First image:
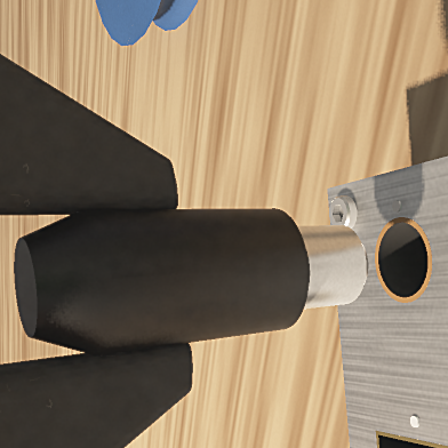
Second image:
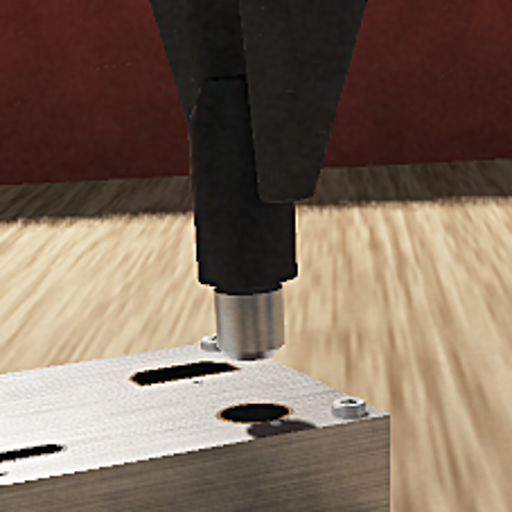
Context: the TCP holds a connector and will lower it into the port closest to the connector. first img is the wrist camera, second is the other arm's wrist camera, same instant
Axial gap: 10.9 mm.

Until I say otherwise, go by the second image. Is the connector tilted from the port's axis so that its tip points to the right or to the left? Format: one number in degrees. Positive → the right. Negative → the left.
0.0
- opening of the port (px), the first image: (402, 260)
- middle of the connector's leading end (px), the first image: (351, 263)
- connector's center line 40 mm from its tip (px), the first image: (91, 283)
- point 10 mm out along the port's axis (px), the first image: (355, 263)
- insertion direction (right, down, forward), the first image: [0.78, -0.09, 0.62]
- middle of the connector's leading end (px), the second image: (251, 354)
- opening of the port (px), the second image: (254, 413)
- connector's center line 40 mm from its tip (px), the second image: (240, 123)
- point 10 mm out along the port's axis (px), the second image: (251, 359)
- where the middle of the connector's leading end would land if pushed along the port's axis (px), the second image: (254, 413)
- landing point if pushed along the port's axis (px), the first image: (402, 260)
